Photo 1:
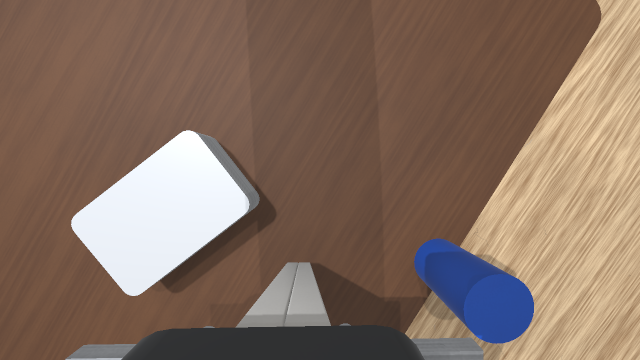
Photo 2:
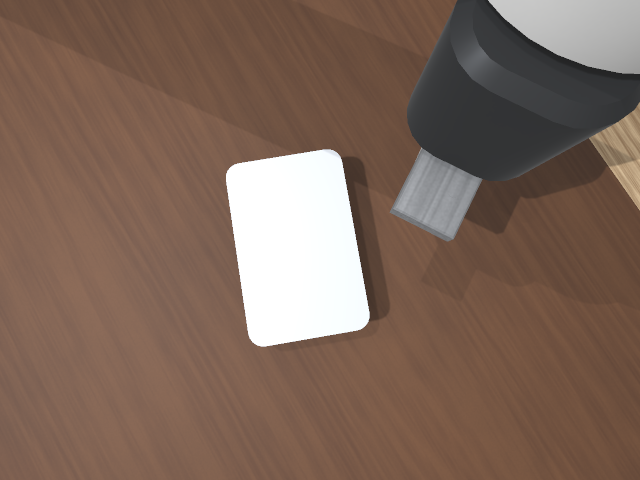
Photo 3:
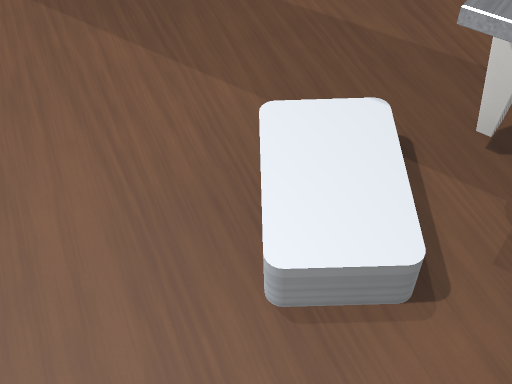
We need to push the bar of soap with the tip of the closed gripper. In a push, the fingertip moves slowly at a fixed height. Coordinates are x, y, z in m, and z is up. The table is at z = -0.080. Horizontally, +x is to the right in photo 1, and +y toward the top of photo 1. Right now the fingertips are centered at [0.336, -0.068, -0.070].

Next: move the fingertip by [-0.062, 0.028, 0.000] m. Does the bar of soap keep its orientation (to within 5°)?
Yes.

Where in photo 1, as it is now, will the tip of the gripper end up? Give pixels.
[185, 217]

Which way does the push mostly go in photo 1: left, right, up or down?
left

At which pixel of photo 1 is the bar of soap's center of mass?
[173, 210]

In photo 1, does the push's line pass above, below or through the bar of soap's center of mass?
Through it
